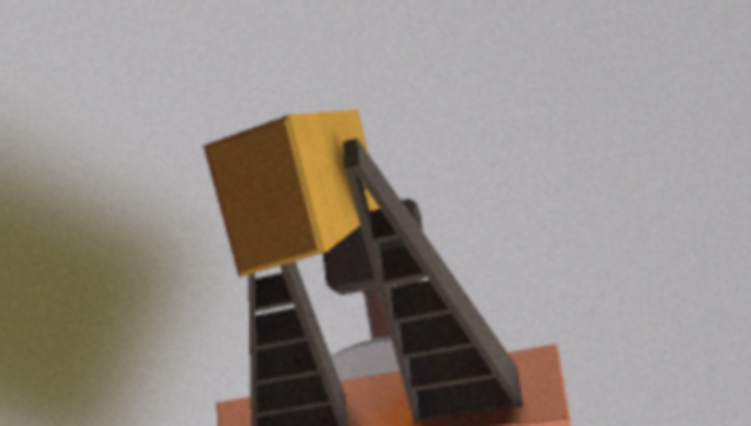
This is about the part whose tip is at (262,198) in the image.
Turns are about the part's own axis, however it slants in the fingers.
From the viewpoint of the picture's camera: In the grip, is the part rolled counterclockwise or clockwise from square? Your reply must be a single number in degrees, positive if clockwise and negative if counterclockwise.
-4

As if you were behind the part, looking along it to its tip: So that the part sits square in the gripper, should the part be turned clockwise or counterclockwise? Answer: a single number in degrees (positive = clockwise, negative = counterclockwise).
-4
